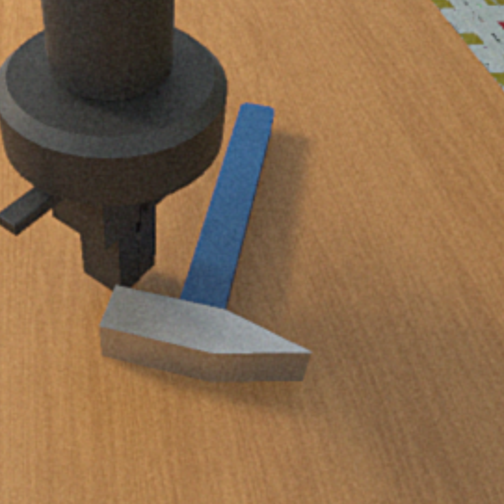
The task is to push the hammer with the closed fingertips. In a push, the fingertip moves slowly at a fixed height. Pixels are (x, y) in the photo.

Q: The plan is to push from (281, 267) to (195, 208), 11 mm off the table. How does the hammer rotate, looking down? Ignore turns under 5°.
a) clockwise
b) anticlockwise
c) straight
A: b
